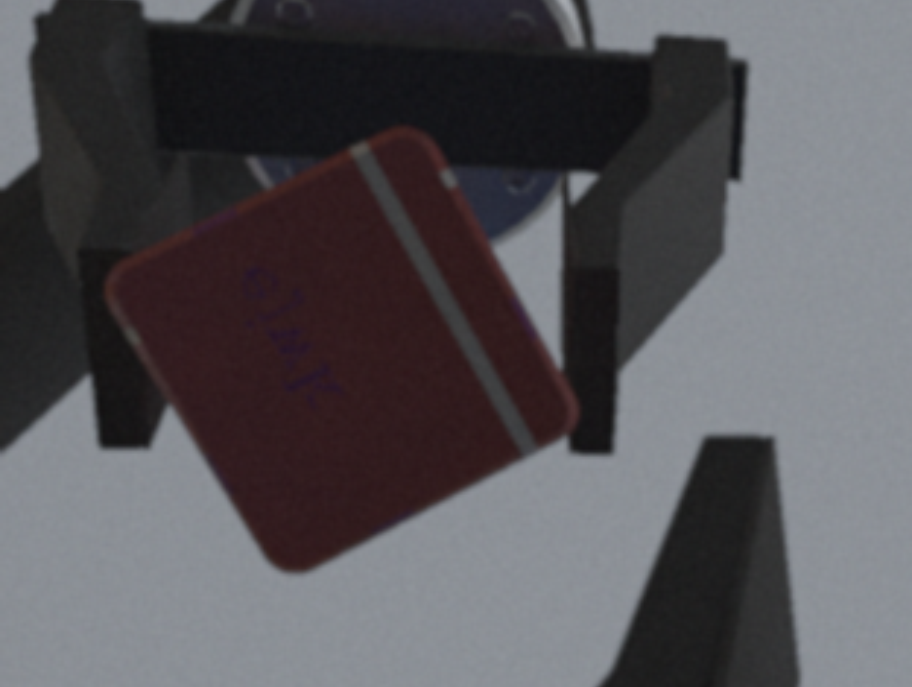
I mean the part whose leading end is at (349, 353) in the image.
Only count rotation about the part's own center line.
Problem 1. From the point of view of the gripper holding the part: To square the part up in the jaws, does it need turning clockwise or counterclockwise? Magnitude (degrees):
counterclockwise, 29.1 degrees
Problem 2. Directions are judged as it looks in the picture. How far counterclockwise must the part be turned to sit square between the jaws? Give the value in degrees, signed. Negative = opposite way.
-29.1
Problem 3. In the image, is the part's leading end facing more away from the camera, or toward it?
toward
